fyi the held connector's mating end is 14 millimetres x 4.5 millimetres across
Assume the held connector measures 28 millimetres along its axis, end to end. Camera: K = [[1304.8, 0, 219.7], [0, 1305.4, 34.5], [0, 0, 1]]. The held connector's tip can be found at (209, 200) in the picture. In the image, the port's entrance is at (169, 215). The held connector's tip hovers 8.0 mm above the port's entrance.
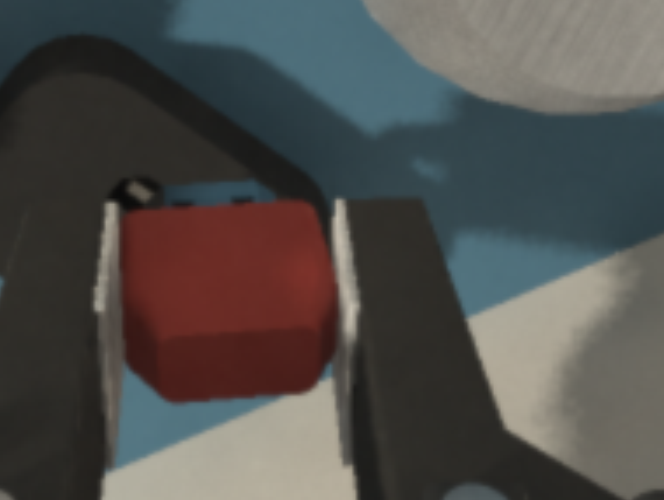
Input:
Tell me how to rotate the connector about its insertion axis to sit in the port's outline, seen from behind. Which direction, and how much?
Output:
Clockwise, 40.1 degrees
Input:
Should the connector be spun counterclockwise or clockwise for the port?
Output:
Clockwise
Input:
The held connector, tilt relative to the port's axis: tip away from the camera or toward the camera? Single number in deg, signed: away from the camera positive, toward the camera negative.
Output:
-0.8
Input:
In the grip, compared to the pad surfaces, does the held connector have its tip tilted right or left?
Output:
left
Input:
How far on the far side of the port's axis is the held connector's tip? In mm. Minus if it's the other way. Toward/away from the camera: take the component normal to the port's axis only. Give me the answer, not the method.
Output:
-6
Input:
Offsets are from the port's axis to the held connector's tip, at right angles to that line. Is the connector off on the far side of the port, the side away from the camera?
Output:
No
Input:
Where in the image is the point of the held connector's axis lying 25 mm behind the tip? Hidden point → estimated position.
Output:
(234, 342)
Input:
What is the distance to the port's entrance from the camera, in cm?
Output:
15.0 cm
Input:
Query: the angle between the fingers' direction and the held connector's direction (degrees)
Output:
7.3 deg
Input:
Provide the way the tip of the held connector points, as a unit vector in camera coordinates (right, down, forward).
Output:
[-0.10, -0.39, 0.92]
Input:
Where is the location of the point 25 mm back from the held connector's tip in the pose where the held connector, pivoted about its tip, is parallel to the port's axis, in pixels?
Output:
(230, 339)
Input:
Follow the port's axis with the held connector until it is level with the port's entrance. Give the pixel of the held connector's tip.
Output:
(204, 165)
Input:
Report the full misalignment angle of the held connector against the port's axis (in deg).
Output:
1.2 deg
